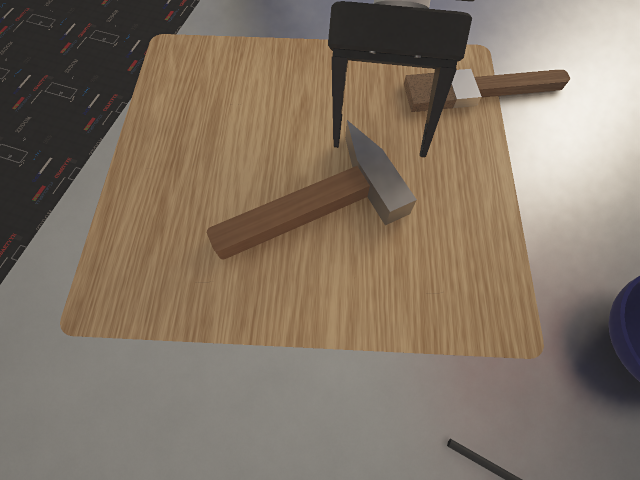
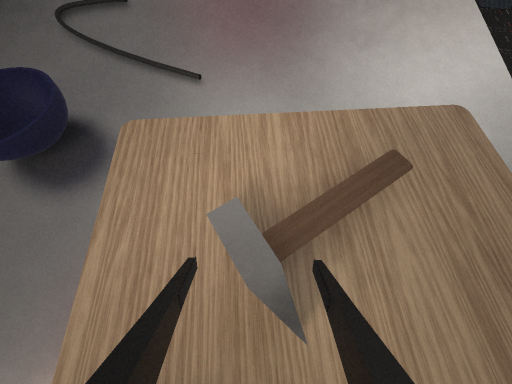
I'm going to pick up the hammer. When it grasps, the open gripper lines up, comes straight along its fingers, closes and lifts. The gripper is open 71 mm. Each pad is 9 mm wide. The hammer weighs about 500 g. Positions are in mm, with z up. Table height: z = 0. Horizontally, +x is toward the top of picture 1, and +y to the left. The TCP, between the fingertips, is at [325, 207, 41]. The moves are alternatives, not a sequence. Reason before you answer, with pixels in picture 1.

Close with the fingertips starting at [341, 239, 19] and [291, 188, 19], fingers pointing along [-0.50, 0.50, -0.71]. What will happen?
Open fingertips: [341, 151] and [399, 198]
Their height above the table: 19 mm
Way in: a finger hits the hammer at [351, 138].
Answer: A finger hits the hammer on the way in.

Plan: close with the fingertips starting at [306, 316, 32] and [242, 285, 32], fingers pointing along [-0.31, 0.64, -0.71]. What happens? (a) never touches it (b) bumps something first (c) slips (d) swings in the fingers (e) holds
Open fingertips: [253, 175] and [286, 243]
Their height above the table: 32 mm
Way in: clear.
Between the pads: nothing. They close 12 mm short of it.
Answer: a

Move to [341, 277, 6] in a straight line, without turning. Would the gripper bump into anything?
Path of the gripper's tip: [379, 151] to [300, 159]
Height above the table: 41 mm to 6 mm
After 28 mm, a finger hits the hammer at [388, 158].
Answer: Yes
